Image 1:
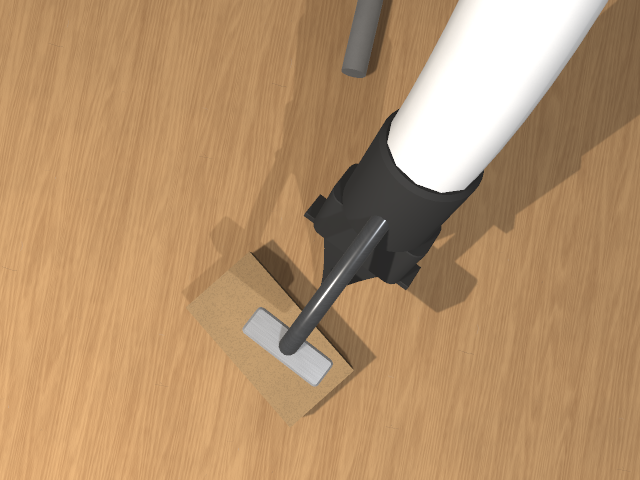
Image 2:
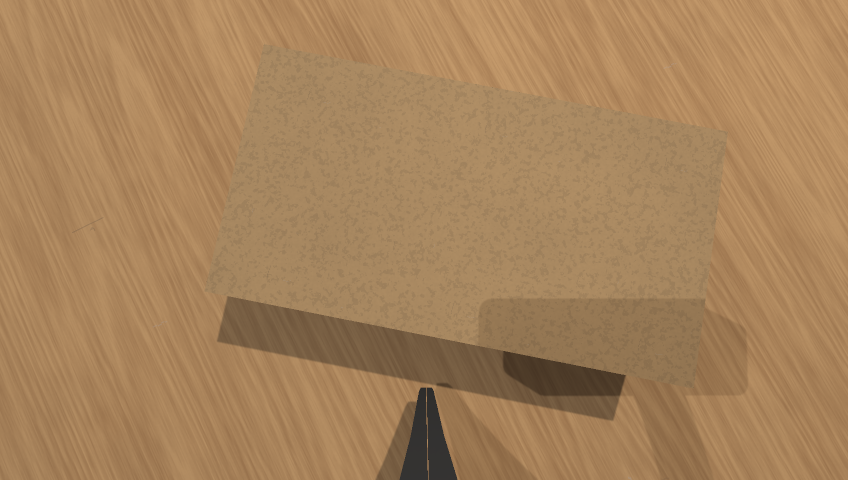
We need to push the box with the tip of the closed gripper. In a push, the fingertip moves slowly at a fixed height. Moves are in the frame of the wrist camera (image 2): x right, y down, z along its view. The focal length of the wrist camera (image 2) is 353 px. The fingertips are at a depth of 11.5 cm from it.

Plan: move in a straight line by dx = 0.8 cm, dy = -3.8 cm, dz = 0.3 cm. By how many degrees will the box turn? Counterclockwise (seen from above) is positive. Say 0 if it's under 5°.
0

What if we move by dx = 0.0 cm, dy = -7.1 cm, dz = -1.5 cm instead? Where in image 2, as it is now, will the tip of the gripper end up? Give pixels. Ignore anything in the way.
(426, 164)

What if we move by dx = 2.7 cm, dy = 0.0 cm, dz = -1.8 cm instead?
(526, 419)
